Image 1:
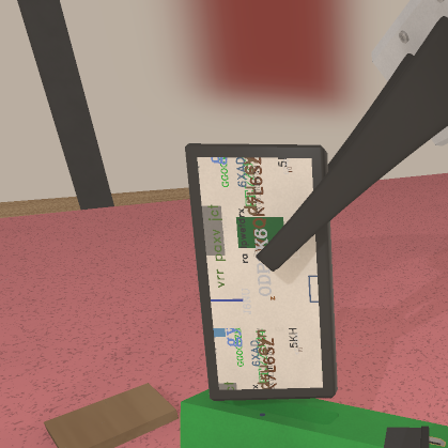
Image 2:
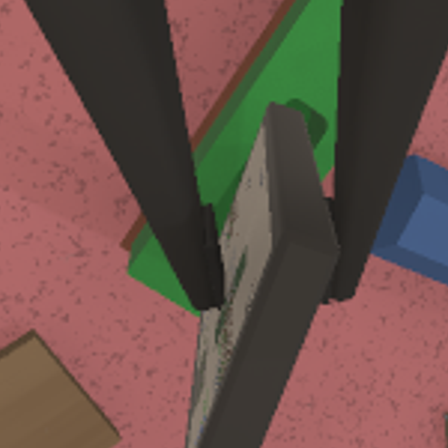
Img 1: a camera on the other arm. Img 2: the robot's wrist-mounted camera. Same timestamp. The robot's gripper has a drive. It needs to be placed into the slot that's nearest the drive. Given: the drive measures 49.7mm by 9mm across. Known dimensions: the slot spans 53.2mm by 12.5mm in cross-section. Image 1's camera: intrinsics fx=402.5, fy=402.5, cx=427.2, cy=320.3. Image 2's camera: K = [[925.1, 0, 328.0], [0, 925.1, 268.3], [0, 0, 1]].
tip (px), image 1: (275, 396)
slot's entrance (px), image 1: (275, 406)
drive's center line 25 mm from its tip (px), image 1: (271, 337)
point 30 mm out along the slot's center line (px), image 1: (279, 336)
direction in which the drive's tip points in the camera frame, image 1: [0.00, 0.99, 0.17]
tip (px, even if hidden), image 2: (252, 199)
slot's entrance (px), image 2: (252, 196)
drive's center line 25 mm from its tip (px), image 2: (252, 232)
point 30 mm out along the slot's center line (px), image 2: (262, 220)
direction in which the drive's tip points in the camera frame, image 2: [-0.08, -0.36, 0.93]
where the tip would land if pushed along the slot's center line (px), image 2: (251, 196)
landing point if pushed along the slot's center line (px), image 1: (275, 406)
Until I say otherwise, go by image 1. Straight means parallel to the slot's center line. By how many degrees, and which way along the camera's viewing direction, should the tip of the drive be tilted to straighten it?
3.9° away from the camera
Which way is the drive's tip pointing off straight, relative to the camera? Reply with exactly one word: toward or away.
toward
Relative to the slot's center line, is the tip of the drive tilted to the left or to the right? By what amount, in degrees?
6.4° right
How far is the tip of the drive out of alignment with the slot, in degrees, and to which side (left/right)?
6.4 degrees, right
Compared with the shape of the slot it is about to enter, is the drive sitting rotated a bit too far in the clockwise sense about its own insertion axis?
No
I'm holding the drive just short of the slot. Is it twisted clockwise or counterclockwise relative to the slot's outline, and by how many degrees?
Counterclockwise, 15.1 degrees.
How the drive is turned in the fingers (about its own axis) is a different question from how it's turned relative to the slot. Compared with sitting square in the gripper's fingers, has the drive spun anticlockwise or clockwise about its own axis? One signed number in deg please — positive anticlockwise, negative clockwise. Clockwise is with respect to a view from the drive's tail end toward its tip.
-23.3
